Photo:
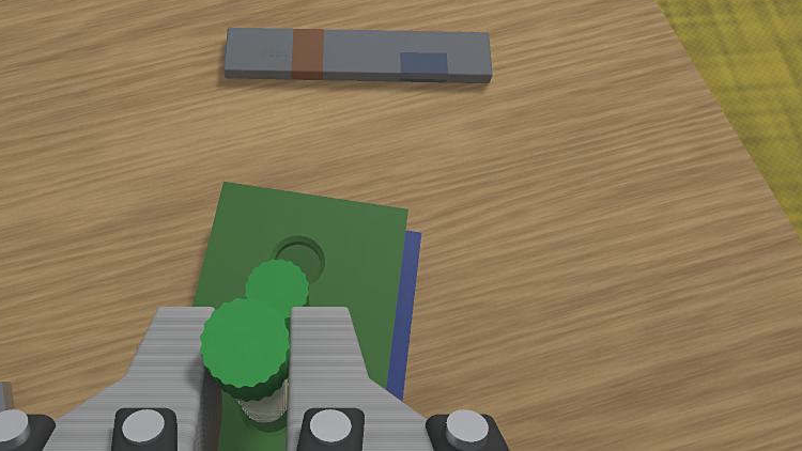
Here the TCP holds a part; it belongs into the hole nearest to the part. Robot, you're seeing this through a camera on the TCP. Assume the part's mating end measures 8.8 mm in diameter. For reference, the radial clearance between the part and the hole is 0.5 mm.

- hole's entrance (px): (269, 405)
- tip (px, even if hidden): (265, 397)
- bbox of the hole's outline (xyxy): [244, 379, 295, 431]
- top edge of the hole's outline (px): (270, 379)
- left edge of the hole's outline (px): (244, 405)
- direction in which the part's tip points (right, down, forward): [0.00, 0.43, 0.91]
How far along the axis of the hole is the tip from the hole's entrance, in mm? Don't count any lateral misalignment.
Unclear when looking along the axis: roughly 0 to 16 mm. A side view would settle it.
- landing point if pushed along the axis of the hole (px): (269, 409)
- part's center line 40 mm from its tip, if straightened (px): (244, 342)
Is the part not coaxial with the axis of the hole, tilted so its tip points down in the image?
no
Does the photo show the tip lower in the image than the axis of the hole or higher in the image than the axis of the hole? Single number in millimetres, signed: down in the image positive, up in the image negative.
1
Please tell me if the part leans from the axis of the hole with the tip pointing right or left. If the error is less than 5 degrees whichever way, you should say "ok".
ok
